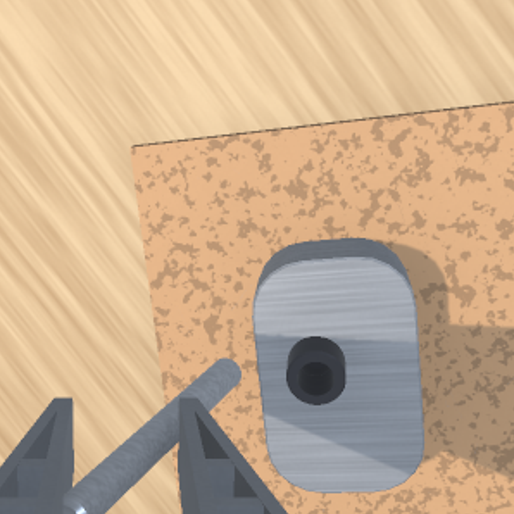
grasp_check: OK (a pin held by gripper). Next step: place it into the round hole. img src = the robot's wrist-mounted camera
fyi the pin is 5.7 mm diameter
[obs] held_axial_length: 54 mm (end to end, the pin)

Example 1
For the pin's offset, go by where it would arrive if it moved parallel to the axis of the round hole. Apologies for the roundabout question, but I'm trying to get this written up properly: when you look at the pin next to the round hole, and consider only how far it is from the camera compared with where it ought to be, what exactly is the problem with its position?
It's too close to the camera

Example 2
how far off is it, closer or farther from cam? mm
closer, 2.8 mm

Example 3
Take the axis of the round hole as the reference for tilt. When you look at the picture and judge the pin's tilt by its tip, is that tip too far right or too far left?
The tip is too far right.

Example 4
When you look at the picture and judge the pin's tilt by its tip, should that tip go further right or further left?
The tip should go further left.

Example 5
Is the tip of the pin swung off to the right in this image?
Yes.

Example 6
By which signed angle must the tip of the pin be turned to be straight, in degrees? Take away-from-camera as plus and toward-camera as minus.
+4°

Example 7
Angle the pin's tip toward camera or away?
away

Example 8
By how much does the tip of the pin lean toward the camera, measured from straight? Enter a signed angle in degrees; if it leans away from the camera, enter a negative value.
4°

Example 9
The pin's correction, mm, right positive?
16.3 mm

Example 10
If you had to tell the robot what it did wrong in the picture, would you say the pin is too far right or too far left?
I'd say it's too far left.
